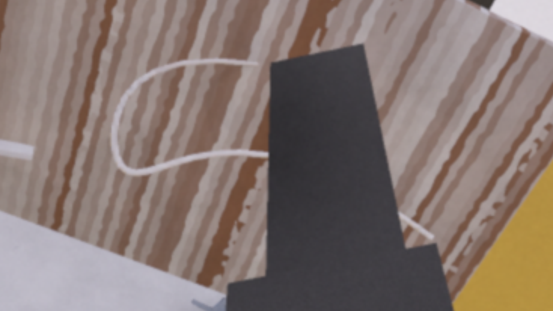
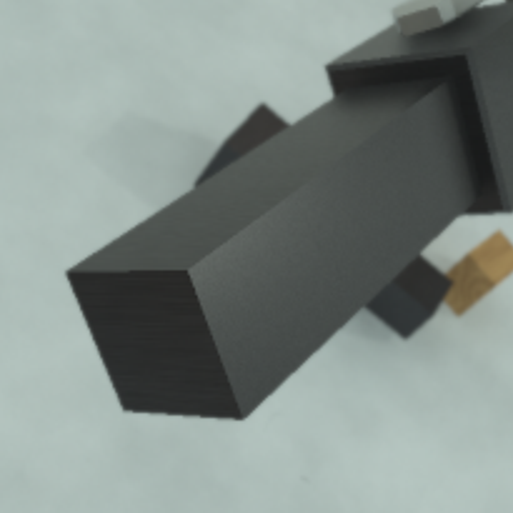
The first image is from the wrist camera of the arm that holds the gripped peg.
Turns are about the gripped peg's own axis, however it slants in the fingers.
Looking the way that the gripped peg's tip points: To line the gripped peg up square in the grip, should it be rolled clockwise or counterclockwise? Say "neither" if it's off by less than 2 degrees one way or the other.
Clockwise
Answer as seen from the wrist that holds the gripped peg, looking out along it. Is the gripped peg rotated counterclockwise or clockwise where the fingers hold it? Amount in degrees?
Counterclockwise, 7 degrees
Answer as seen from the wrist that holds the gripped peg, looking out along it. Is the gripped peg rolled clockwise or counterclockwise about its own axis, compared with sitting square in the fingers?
Counterclockwise
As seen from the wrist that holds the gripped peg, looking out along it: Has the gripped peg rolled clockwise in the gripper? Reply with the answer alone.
No
